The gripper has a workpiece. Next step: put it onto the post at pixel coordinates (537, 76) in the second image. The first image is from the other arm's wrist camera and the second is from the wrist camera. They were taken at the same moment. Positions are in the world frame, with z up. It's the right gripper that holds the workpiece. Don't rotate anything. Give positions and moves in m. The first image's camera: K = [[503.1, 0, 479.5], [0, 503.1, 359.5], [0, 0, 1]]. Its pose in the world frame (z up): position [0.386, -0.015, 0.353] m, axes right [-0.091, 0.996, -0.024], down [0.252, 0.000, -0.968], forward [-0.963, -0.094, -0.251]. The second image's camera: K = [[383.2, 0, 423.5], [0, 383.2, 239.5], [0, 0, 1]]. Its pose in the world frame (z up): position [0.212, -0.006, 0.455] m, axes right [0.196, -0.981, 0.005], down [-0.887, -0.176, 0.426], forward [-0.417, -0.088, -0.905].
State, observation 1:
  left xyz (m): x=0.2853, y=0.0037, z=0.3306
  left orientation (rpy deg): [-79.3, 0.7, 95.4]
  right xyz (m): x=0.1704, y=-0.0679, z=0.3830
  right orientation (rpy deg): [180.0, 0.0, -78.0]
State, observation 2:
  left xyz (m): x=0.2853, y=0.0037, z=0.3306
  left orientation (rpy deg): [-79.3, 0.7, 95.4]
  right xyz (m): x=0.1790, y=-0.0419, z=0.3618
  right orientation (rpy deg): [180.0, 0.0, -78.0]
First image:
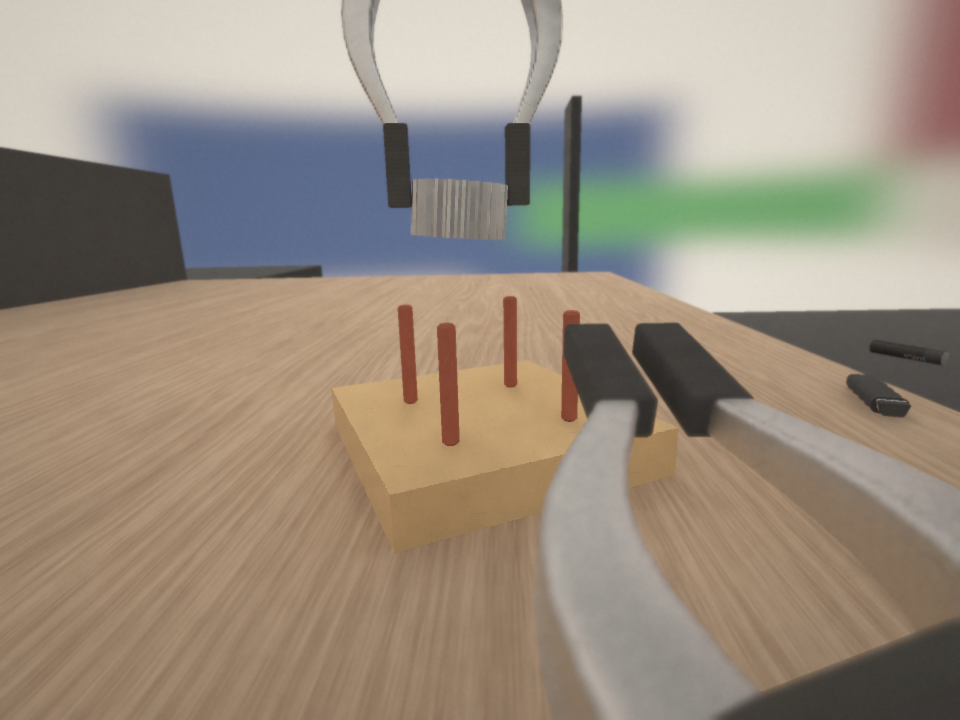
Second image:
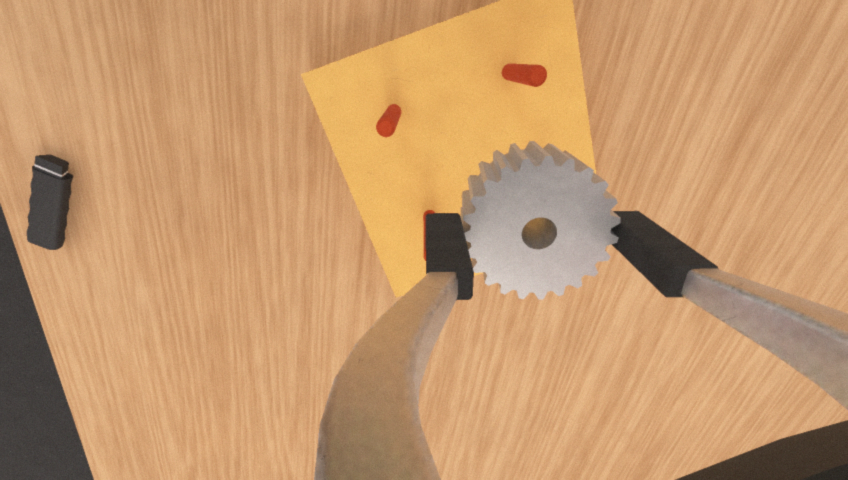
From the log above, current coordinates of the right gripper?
x=0.1790, y=-0.0419, z=0.3618
